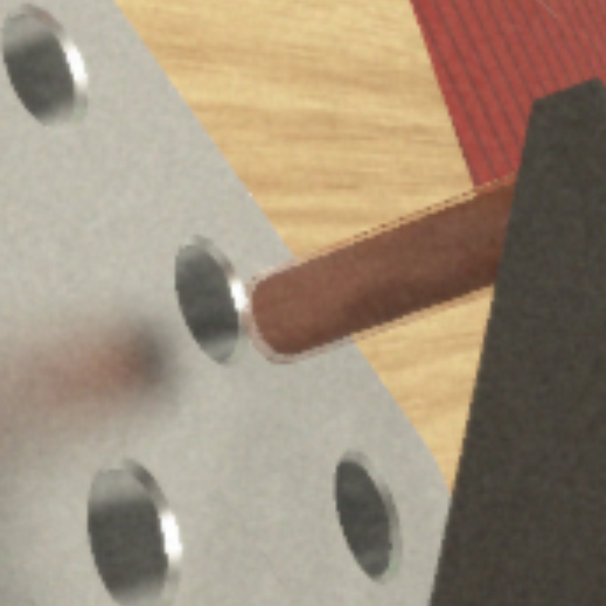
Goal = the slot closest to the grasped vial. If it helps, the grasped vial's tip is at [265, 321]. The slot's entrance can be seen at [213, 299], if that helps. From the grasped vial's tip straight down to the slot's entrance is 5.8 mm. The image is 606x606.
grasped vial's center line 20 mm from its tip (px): [462, 248]
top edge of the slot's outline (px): [194, 243]
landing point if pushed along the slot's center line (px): [211, 339]

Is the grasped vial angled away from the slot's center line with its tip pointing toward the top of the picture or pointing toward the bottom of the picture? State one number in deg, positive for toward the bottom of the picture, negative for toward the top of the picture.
1

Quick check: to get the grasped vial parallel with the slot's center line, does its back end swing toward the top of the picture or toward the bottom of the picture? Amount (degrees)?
down, 1°

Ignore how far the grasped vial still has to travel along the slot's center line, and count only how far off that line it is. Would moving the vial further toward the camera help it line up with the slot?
No
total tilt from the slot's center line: 3°
